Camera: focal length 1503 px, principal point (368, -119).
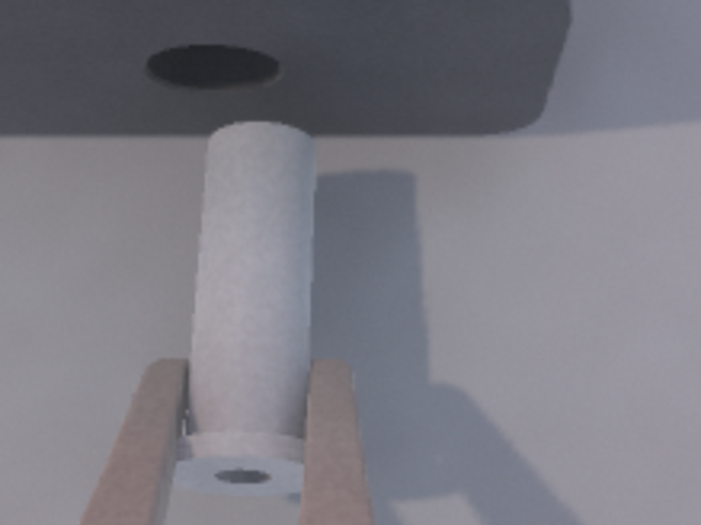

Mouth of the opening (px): (213, 70)
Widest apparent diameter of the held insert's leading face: 108 px
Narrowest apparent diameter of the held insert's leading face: 45 px
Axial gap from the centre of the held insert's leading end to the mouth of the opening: 5 mm
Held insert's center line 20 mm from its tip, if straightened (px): (255, 351)
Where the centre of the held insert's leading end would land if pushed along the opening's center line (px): (263, 93)
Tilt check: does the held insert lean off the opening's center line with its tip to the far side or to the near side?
Far side
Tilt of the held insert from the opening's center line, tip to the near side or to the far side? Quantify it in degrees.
7 degrees to the far side
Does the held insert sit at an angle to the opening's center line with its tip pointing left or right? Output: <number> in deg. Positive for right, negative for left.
1
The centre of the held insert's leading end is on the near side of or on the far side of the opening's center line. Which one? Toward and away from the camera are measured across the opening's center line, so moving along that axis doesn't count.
Far side
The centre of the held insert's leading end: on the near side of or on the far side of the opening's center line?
Far side
